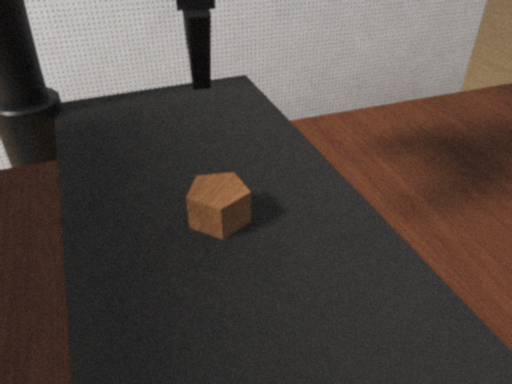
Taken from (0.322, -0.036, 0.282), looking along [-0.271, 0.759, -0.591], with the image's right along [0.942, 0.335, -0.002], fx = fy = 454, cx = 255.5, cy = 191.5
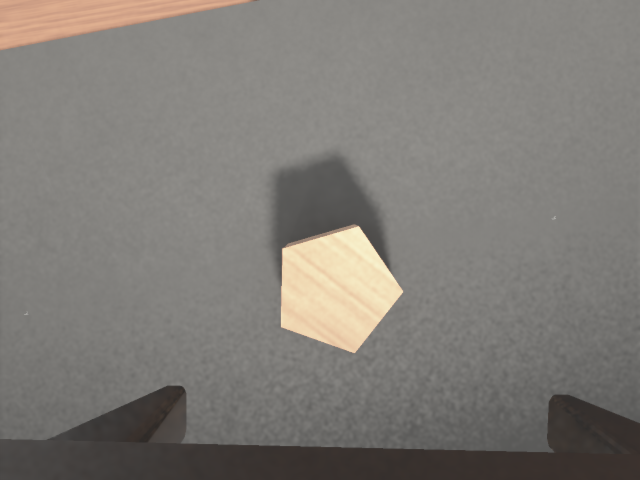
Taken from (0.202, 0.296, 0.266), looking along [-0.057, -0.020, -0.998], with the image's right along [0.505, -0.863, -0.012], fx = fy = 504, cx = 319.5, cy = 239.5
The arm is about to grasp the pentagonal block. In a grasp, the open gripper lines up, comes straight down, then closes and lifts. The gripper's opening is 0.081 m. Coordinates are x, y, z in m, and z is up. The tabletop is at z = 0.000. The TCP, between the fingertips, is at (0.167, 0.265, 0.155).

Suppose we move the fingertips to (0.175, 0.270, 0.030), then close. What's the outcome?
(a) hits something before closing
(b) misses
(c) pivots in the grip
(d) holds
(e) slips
d
